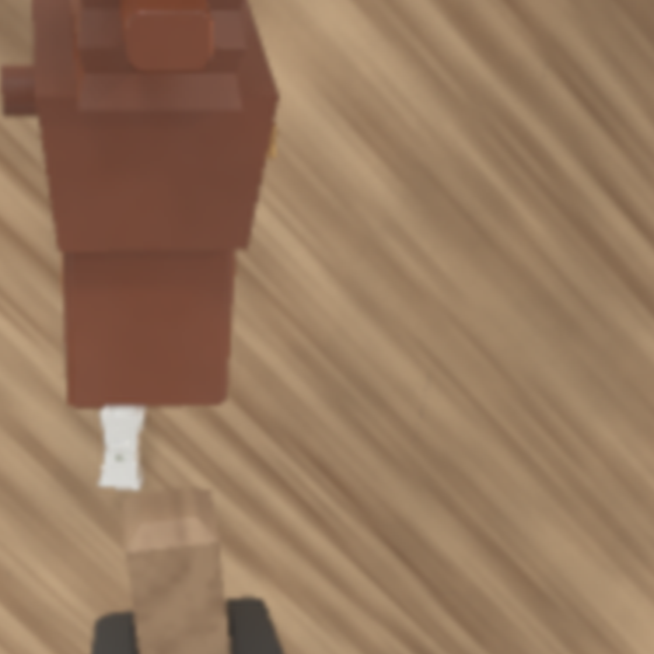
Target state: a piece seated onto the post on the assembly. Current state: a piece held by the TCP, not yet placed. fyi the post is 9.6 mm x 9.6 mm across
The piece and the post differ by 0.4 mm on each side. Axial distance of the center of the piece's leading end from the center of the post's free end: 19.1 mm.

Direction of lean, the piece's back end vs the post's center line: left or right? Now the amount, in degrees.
Right, 7°

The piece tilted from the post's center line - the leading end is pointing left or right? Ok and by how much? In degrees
Left, 7°

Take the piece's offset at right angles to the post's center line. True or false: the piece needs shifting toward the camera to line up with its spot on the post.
False

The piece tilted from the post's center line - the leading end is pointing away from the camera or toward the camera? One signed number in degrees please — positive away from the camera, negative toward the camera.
6
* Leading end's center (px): (142, 364)
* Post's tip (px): (167, 504)
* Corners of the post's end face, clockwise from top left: (138, 493), (192, 487), (196, 516), (141, 523)
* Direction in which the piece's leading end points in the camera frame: [-0.05, 0.73, 0.68]
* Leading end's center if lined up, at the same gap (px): (147, 337)
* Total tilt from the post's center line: 9°
